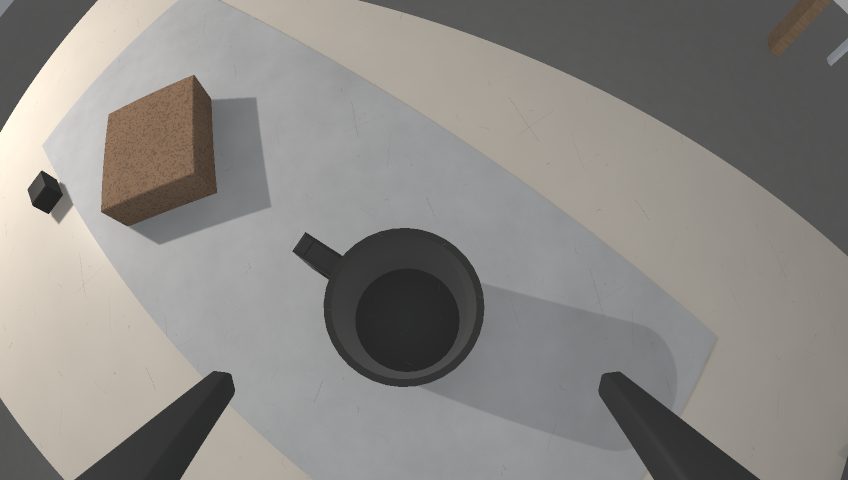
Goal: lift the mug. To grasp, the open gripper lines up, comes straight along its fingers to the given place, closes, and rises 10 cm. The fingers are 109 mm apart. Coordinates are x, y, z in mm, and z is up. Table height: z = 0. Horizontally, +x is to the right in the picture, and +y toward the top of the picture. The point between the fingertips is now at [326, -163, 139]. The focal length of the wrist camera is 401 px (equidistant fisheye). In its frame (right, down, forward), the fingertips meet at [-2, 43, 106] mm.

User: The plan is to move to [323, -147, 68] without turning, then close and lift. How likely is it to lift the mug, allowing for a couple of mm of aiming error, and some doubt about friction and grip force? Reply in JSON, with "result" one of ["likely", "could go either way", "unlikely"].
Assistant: {"result": "likely"}
